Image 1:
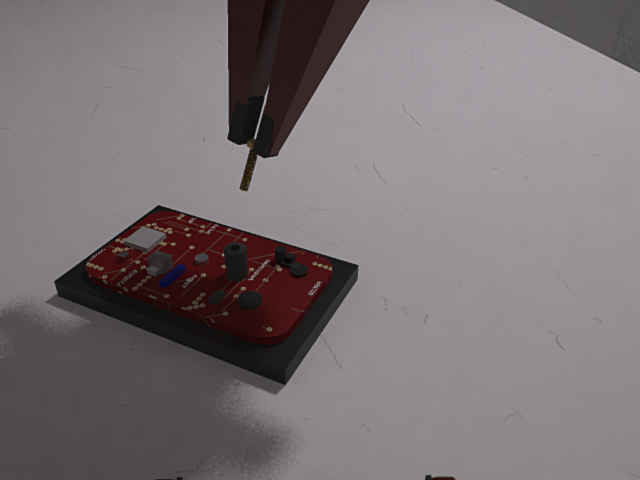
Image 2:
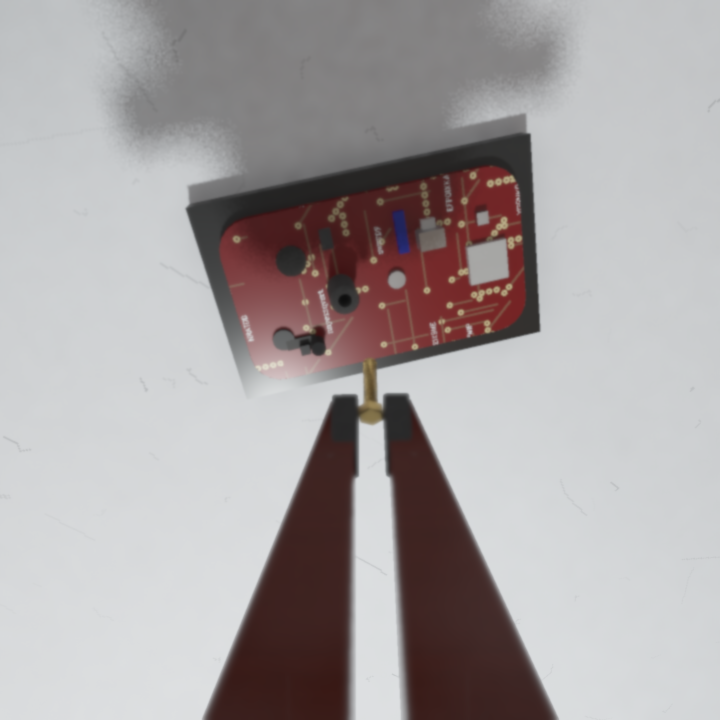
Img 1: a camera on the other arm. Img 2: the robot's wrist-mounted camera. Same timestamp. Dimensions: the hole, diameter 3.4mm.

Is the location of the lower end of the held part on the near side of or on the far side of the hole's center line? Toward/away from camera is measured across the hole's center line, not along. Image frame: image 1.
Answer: far side
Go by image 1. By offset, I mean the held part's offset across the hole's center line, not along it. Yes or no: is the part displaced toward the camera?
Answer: No
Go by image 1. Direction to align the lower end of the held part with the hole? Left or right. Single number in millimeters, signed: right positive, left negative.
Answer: -4.0
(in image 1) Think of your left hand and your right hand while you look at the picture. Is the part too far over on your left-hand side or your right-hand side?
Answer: It's too far over on the right-hand side.
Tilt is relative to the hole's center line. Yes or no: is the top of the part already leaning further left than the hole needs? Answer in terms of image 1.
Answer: no
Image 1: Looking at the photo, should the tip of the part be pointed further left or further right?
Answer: It should be pointed further right.
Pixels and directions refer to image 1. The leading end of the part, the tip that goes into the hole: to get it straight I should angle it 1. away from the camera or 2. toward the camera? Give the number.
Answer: 1
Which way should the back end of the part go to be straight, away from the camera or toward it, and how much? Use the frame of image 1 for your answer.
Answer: Toward the camera, 8 degrees.
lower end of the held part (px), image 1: (243, 189)
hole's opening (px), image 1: (235, 247)
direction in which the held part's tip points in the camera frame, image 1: [-0.30, 0.87, 0.40]
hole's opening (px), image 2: (345, 300)
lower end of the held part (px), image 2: (369, 362)
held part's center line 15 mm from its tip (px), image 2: (370, 412)
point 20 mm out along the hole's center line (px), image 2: (355, 330)
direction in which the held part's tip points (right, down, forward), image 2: [0.00, -0.67, 0.74]
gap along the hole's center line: 15.7 mm
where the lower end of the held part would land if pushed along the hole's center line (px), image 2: (360, 336)
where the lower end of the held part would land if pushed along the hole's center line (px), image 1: (246, 230)
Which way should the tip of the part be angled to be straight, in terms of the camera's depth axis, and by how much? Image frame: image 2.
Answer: Away from the camera, 15°
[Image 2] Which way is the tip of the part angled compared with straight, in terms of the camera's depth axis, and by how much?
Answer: Toward the camera, 15°
